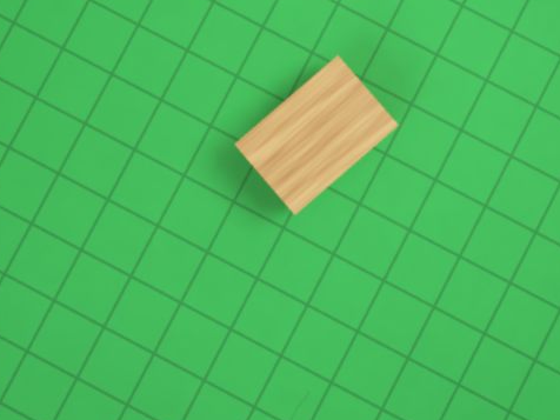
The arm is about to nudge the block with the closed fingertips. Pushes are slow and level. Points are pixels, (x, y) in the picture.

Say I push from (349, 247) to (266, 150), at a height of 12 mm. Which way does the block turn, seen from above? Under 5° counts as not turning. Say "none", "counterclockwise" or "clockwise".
clockwise
